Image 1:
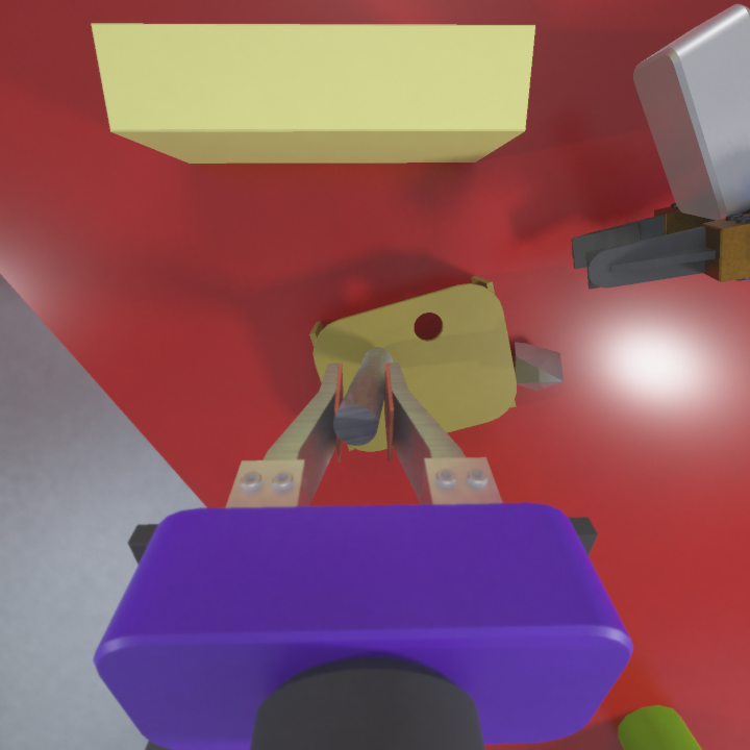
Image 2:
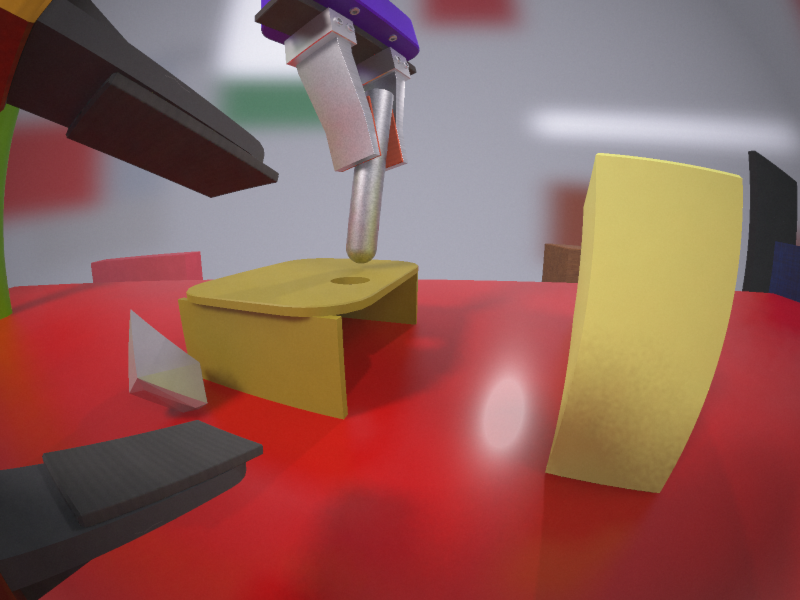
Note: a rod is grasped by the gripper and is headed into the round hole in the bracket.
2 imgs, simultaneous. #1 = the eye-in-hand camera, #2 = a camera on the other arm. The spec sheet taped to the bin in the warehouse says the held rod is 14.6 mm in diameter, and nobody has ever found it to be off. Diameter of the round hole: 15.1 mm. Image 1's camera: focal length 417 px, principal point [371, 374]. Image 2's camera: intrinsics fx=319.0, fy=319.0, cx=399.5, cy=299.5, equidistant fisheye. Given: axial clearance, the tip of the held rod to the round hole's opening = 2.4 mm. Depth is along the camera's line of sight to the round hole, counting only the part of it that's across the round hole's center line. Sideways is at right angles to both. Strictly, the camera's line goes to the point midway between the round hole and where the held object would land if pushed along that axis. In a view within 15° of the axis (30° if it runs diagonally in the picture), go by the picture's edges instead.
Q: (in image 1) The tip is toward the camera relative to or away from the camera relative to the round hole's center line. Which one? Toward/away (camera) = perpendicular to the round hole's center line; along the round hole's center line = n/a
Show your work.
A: Image 1: tip at [379, 357], round hole at [428, 327]
Image 2: tip at [360, 263], round hole at [350, 280]
Let g be the gap along the axis, d the offset away from image 1's camera, and s the offset to the right in image 1
s ≈ -29.2 mm
In image 1 it looks -1.7 mm out along the axis: 0.26 g + 0.93 d + 0.25 s = -1.7
In image 2 it looks 7.8 mm out along the axis: 0.98 g + 0.06 d - 0.18 s = 7.8
Solving: g = 2.3 mm, d = 5.4 mm
Answer: away
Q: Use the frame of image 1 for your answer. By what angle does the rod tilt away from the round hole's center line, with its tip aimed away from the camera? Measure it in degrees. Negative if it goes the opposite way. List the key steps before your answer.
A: Tip at [379, 357]
50 mm back along its center line: [368, 389]
If it were straight, that would be at [384, 392]
The difference has a component of 8.2 px toward the camera
At about 2.33 px/mm, that's 8.2 / 2.33 = 3.5 mm
Its tail end leans asin(3.5 / 50) = 4° that way, so its tip points away from the camera
Answer: 4
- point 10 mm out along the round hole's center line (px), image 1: [431, 331]
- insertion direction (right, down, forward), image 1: [-0.02, -0.32, 0.95]
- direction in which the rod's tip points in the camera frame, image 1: [0.11, -0.29, 0.95]
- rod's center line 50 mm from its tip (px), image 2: [370, 159]
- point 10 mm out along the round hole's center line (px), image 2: [349, 254]
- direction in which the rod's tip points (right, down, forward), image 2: [-0.10, 0.98, 0.15]
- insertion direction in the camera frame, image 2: [-0.01, 0.97, 0.25]
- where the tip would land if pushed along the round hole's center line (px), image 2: [360, 268]
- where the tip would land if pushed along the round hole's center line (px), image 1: [379, 356]
